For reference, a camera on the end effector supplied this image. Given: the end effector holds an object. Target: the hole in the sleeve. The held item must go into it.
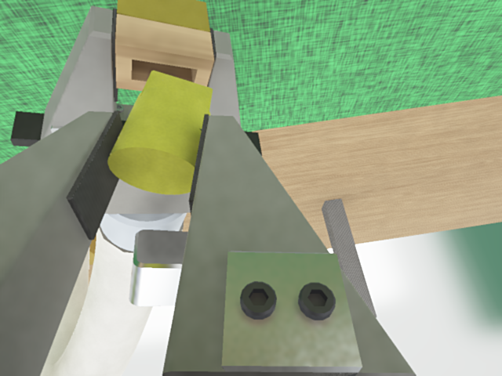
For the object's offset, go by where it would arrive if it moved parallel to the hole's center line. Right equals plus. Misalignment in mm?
6 mm
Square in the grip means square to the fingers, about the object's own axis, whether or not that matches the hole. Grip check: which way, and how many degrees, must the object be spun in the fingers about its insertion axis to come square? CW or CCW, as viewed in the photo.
CCW 16°
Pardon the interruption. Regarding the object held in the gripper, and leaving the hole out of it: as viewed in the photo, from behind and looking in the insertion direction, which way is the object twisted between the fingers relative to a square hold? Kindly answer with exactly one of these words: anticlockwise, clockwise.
clockwise
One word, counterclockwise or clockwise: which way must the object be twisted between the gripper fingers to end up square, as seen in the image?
counterclockwise
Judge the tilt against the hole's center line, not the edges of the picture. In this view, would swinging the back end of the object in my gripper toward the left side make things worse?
Yes
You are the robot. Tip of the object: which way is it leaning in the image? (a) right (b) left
a
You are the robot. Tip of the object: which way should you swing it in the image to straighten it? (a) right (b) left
b
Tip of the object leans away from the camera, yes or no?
Yes
